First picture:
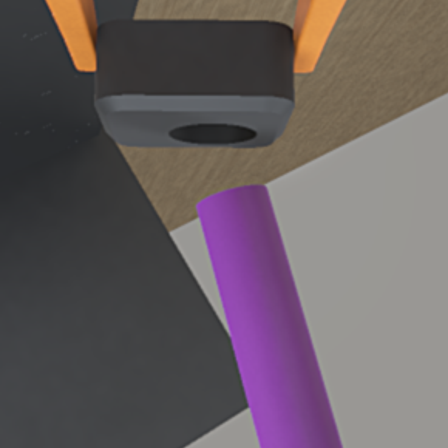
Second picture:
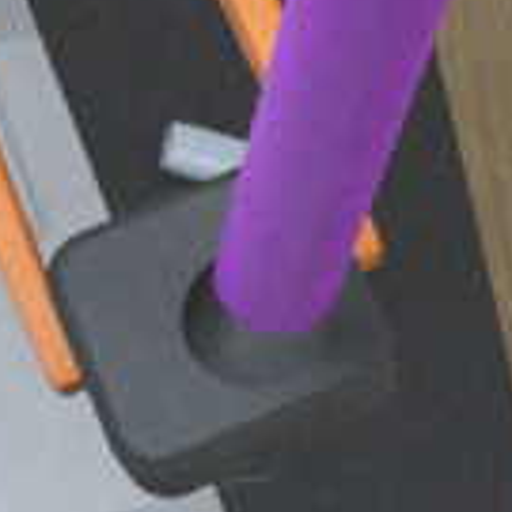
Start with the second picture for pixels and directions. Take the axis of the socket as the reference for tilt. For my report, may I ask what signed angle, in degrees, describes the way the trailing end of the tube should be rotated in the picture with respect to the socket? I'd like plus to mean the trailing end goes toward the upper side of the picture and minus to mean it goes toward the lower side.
-11°
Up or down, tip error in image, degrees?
Down 11°
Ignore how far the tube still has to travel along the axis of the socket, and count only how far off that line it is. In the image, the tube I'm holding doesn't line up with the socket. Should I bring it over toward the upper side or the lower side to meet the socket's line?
lower
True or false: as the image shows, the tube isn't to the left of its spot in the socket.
True
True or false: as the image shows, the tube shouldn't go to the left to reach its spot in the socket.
False
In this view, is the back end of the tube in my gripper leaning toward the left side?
No
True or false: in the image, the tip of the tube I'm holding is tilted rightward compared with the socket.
False
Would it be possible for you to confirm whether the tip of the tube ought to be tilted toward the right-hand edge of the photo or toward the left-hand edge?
It ought to be tilted toward the right-hand edge.
